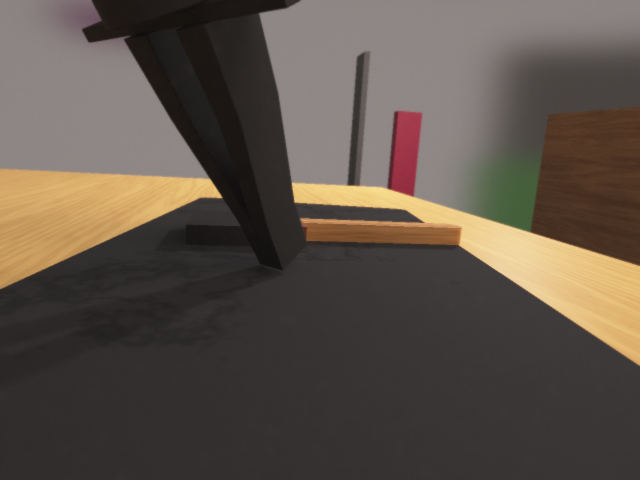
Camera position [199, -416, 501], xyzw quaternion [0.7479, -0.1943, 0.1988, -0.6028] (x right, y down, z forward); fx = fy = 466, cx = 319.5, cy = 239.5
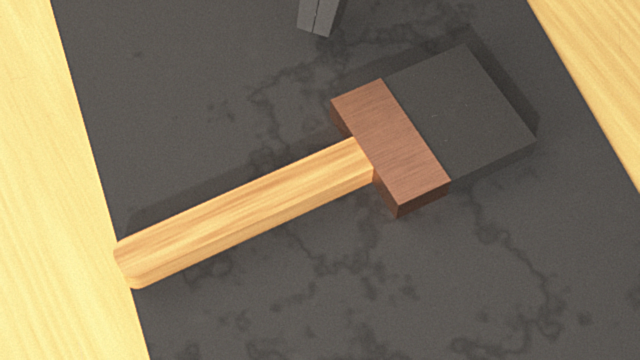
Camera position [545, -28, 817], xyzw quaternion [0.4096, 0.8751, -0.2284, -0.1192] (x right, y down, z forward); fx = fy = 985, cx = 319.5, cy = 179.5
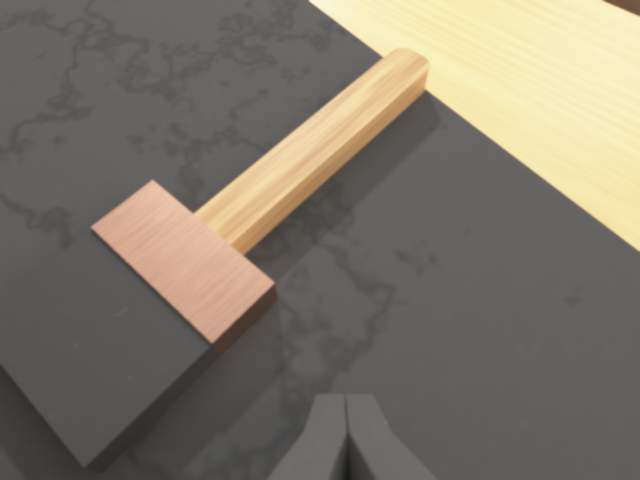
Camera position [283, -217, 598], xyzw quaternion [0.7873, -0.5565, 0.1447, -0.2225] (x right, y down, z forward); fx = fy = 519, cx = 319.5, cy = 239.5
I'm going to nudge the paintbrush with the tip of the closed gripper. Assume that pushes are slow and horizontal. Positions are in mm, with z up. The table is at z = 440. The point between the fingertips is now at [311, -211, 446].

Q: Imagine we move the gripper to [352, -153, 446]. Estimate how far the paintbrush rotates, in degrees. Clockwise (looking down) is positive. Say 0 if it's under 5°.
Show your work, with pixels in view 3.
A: The push goes from [344, 432] to [220, 250].
In view 3, it goes mostly up.
The center of mass is at [209, 242].
The push's line passes through the center of mass.
Pushing up, through the center of mass, slides it with almost no turn.
Answer: 0

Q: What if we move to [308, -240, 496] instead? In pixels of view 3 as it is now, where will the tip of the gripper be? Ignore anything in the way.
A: [499, 450]

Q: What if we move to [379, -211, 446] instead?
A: [408, 233]

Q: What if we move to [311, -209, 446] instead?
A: [339, 430]

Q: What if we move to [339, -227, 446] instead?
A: [427, 356]
